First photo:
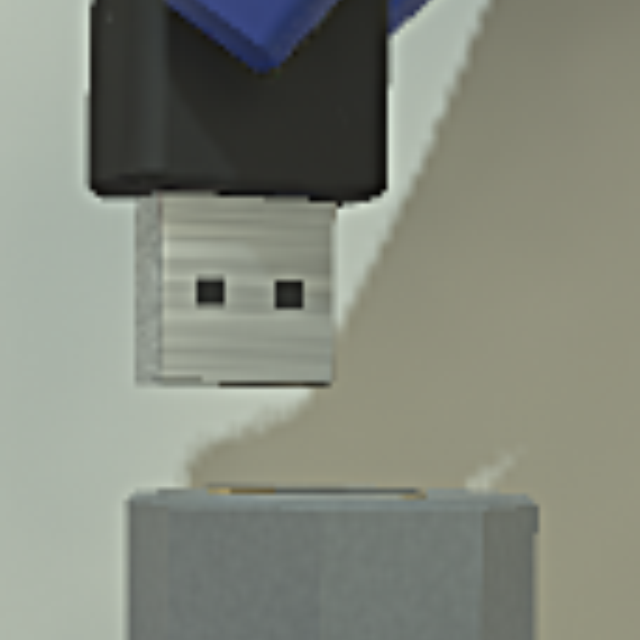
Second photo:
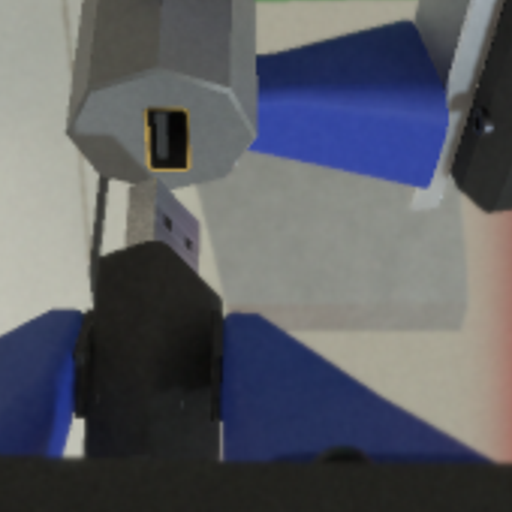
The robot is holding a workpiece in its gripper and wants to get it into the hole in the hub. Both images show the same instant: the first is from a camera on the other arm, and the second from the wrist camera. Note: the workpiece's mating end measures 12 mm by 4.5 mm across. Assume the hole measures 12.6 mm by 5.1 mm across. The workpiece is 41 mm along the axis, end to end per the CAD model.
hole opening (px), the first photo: [319, 492]
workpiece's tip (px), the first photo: [233, 385]
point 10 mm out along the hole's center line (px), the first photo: [321, 334]
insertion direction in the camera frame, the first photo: [-0.02, 0.99, 0.17]
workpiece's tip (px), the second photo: [165, 204]
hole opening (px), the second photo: [167, 140]
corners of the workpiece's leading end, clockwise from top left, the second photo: [127, 185], [156, 175], [201, 222], [173, 230]
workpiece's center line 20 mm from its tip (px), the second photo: [159, 331]
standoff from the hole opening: 6.7 mm
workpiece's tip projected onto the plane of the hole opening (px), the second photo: [167, 165]
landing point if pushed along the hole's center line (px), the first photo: [232, 491]
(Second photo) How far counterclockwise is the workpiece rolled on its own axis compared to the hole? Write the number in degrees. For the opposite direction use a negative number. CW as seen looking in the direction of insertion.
+29
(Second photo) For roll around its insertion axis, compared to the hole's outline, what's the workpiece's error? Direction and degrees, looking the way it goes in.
Counterclockwise 29°
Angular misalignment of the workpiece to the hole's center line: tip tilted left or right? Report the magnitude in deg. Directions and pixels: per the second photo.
0°
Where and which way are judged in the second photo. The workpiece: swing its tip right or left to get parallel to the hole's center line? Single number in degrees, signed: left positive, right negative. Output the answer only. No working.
0
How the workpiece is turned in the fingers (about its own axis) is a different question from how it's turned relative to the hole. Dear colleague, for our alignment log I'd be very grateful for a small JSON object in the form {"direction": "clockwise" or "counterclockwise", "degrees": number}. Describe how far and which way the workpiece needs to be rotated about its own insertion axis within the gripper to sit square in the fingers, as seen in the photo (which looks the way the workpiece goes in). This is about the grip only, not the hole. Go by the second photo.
{"direction": "clockwise", "degrees": 29}
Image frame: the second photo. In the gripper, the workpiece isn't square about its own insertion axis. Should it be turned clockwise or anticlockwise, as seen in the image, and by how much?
clockwise, 29°
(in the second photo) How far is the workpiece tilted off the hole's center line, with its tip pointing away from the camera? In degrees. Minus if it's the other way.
0
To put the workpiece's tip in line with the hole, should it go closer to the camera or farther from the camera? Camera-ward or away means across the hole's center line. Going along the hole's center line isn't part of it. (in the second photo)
closer
